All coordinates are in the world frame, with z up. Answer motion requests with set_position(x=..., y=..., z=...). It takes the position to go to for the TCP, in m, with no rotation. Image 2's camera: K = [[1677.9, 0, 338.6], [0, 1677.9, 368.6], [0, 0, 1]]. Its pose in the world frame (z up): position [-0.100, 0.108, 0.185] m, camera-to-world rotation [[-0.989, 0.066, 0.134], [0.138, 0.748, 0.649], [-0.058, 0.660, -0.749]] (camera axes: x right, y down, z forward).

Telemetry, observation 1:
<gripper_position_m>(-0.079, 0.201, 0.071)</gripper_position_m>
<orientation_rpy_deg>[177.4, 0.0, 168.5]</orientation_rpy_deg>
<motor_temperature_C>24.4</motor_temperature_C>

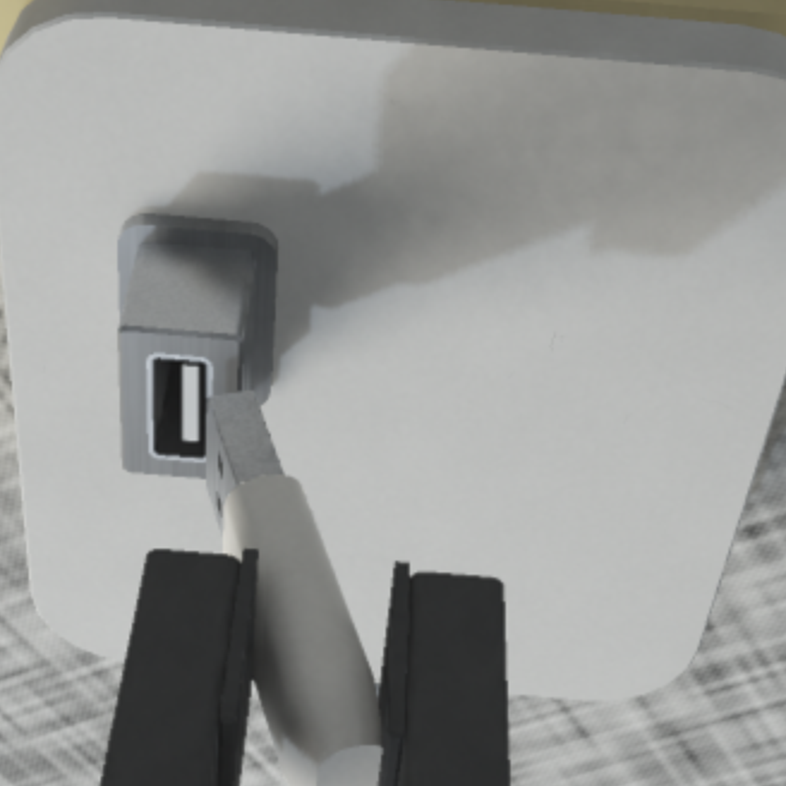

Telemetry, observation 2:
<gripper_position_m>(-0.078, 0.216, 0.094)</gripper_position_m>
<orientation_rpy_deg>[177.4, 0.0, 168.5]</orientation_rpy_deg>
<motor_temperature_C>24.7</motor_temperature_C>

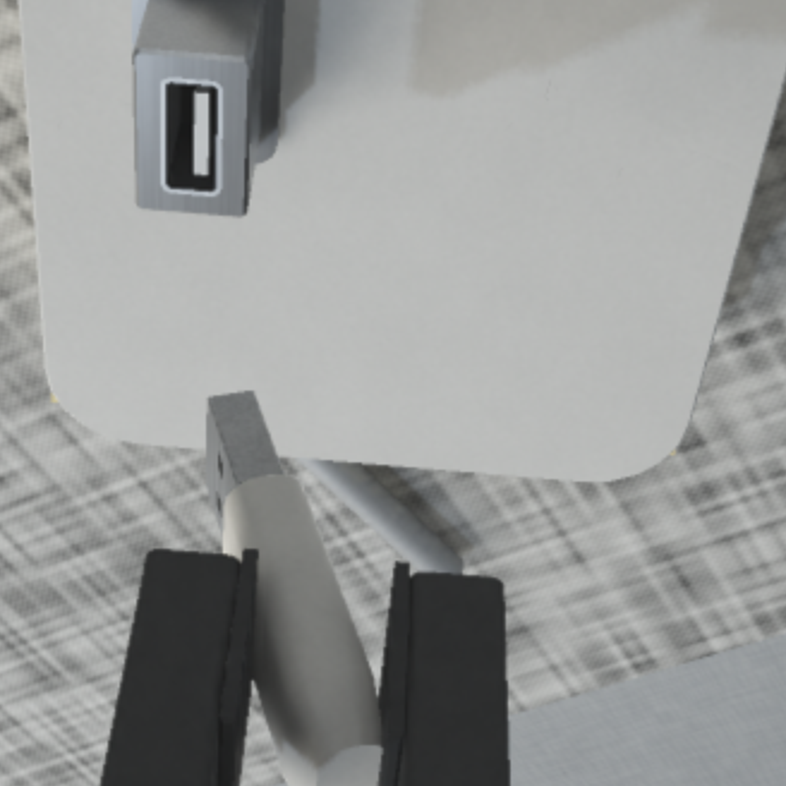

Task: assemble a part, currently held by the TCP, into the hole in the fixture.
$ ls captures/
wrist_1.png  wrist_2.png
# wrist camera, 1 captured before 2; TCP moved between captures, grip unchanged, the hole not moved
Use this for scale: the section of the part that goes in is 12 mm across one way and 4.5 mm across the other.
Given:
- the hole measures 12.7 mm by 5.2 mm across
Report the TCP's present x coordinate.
-0.078 m
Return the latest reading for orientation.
[177.4, 0.0, 168.5]
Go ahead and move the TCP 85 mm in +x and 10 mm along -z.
set_position(x=0.007, y=0.216, z=0.084)
